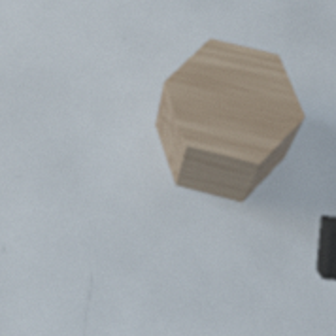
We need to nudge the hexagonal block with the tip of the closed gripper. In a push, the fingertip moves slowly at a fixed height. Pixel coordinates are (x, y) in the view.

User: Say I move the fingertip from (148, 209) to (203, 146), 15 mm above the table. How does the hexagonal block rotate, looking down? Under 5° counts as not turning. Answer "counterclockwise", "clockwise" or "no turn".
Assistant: no turn
